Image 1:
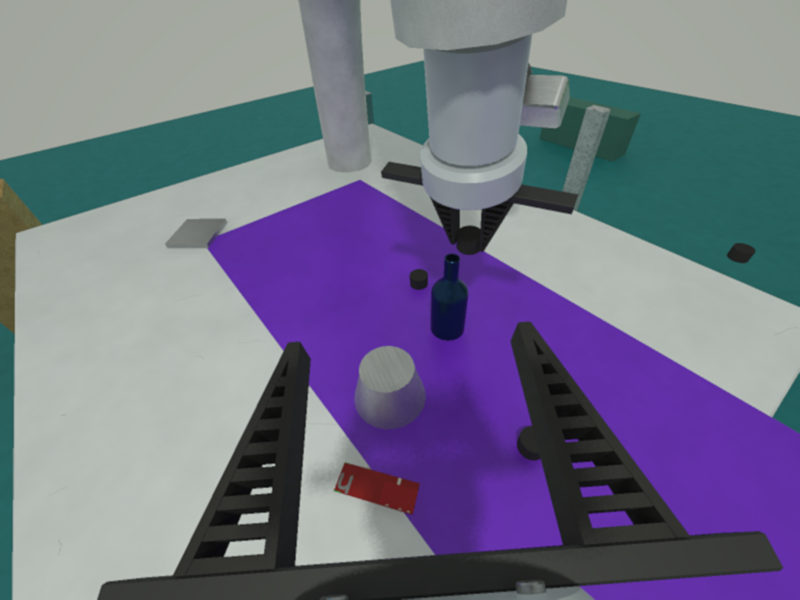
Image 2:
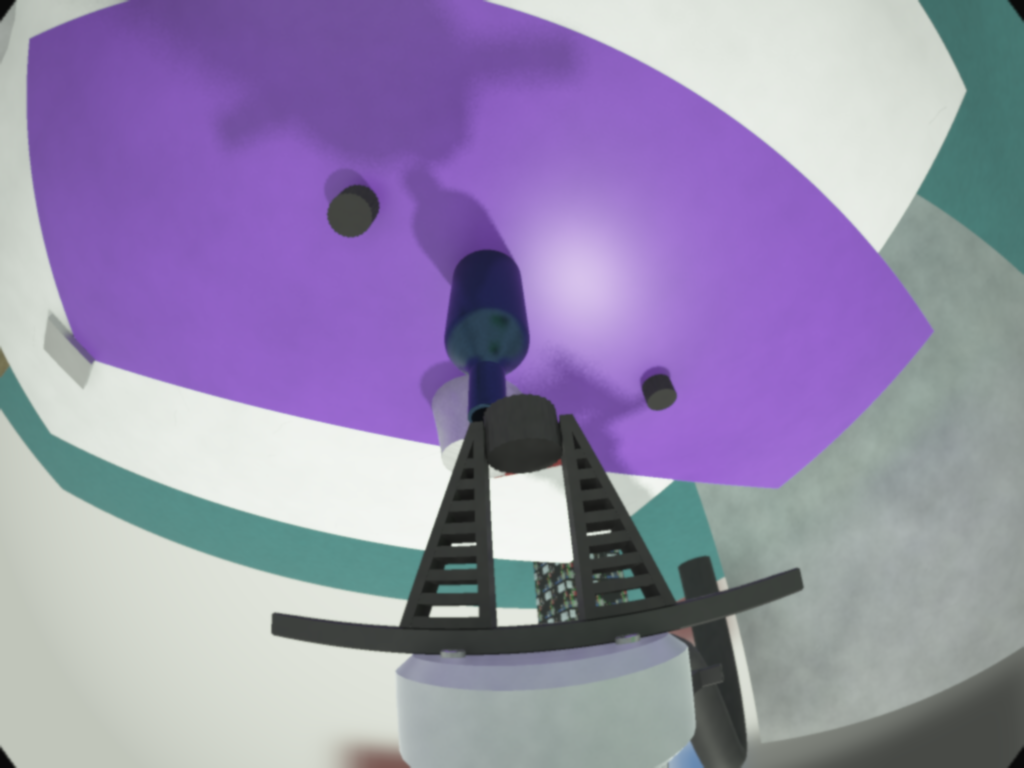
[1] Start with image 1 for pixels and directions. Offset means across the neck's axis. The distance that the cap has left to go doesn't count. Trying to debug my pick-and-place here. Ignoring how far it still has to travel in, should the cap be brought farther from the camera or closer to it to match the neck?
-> Closer
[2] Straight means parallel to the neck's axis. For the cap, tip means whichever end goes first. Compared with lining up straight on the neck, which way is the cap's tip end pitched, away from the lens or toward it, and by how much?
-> Away from the lens, 7°
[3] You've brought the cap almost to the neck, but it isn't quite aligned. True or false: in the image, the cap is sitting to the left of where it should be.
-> False
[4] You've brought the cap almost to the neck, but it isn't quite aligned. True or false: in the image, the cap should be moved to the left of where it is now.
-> True
